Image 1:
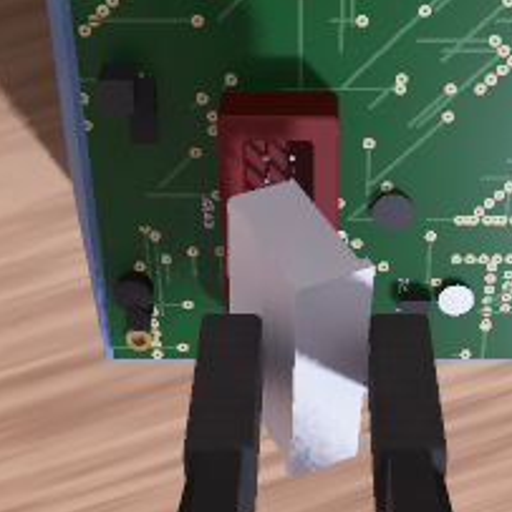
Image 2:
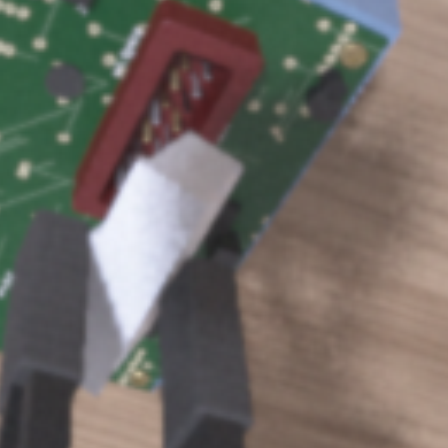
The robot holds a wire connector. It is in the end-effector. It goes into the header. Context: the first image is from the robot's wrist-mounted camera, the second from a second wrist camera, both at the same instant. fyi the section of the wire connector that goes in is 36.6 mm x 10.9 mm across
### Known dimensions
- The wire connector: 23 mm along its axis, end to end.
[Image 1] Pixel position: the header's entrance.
(280, 240)
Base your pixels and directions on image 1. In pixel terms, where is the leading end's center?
(261, 283)
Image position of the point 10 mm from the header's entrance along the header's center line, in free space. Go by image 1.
(278, 271)
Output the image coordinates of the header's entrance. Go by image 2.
(162, 139)
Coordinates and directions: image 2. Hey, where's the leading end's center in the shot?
(166, 236)
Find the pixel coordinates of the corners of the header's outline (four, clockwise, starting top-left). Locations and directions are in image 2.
(175, 46), (236, 70), (150, 220), (95, 202)
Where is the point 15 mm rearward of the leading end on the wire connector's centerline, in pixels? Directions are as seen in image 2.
(134, 268)
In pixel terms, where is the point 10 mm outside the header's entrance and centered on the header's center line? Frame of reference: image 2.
(163, 171)
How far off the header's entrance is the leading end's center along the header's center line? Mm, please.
21.3 mm
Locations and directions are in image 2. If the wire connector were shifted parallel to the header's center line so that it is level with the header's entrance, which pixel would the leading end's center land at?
(163, 162)
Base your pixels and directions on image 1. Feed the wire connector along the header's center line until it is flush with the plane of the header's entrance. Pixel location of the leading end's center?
(265, 215)
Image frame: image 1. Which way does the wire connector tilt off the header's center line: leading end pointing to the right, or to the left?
Left
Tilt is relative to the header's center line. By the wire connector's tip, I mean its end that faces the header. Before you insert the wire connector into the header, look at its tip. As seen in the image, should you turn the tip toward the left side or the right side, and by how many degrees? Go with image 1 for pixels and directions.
The right side, 27.7 degrees
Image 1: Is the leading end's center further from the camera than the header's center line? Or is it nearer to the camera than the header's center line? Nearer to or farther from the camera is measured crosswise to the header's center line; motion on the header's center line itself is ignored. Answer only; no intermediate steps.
Nearer
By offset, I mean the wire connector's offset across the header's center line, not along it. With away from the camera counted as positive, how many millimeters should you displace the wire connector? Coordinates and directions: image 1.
4.6 mm
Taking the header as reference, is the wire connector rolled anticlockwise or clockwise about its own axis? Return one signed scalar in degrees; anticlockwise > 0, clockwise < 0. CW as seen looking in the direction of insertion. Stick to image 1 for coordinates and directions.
0.0
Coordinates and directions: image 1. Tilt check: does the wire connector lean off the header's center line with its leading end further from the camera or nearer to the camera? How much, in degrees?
7.8 degrees nearer
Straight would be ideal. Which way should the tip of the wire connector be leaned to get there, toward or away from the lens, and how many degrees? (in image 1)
Away from the lens, 7.8°
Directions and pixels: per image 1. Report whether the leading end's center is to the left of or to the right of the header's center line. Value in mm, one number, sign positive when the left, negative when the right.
2.7
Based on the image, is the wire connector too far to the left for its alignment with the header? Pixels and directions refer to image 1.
Yes
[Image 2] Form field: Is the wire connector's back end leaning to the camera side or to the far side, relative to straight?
The back end leans 21.1° to the camera side.
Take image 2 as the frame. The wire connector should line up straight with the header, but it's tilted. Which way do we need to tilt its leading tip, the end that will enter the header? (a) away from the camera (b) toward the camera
b
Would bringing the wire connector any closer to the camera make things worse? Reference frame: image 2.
No
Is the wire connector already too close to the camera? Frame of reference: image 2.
No
